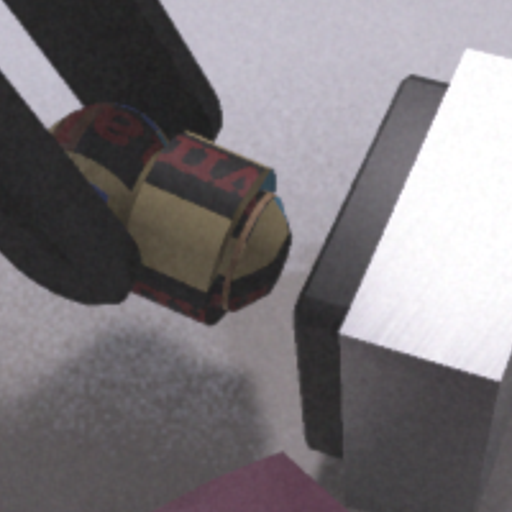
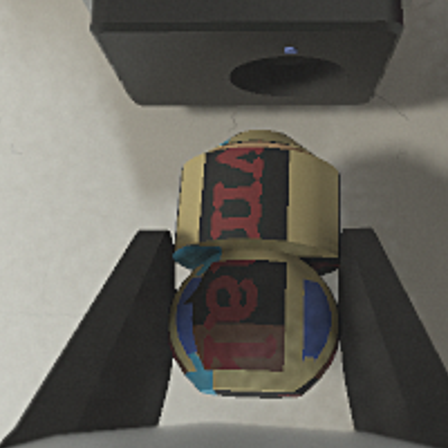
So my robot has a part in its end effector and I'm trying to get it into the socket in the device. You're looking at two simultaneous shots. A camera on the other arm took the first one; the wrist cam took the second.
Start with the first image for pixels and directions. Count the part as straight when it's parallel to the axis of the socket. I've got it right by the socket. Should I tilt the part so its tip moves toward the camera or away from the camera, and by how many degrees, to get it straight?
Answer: Tip toward the camera, 6°
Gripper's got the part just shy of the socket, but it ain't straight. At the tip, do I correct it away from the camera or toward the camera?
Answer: Toward
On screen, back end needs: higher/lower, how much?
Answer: Lower, 7°
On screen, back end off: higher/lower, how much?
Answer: Higher, 7°
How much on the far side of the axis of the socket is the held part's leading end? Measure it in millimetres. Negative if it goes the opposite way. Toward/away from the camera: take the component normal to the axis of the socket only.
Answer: 2.5
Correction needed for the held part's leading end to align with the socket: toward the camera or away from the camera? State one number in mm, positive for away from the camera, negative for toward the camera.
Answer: -2.5
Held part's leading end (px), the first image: (278, 265)
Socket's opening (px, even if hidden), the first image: (338, 308)
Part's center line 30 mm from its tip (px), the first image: (107, 190)
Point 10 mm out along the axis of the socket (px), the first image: (278, 291)
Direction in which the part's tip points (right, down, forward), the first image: [0.91, 0.41, -0.04]
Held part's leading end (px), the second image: (262, 142)
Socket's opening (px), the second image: (288, 77)
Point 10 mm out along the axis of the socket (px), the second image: (289, 132)
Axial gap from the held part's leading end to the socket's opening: 11.9 mm
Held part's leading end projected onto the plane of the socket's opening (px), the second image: (262, 77)
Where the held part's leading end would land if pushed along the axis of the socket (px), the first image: (348, 285)
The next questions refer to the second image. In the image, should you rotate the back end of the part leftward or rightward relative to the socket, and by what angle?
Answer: Rightward, 2°
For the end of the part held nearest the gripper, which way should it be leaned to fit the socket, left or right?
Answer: right
